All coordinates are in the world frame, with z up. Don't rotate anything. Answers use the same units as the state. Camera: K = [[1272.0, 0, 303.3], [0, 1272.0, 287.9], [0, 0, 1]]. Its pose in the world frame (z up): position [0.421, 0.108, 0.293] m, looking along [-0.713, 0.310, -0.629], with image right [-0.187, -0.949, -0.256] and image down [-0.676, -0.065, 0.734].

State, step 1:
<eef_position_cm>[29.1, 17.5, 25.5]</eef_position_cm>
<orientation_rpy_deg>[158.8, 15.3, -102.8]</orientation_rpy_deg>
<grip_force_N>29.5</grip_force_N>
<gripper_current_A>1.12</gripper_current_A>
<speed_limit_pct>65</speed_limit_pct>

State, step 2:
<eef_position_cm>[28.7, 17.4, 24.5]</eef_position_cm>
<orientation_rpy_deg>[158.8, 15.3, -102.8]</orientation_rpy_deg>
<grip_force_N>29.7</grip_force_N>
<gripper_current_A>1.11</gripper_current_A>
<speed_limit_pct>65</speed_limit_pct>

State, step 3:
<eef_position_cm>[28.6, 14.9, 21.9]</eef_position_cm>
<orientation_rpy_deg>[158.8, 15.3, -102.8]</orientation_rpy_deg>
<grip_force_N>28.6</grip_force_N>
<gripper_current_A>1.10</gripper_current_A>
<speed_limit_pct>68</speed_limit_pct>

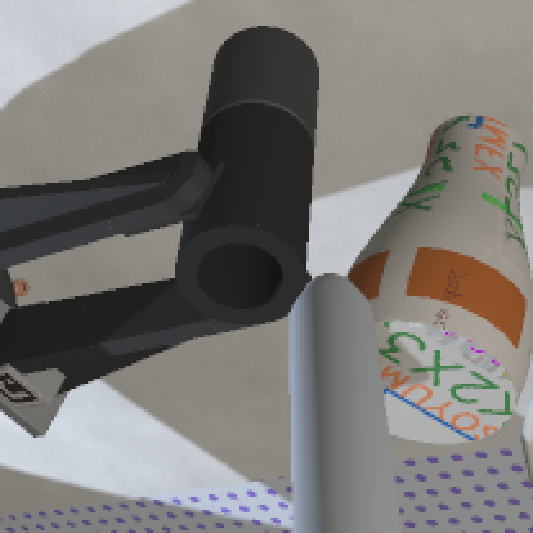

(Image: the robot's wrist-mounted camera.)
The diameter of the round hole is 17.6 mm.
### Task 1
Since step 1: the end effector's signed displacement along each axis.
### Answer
[-0.5, -2.6, -3.6]

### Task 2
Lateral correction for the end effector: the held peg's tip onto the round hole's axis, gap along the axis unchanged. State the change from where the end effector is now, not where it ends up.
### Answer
[-1.9, 2.1, 0.7]

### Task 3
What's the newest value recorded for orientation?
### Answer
[158.8, 15.3, -102.8]

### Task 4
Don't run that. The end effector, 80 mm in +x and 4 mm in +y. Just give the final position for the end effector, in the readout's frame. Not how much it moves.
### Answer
[36.6, 15.3, 21.9]
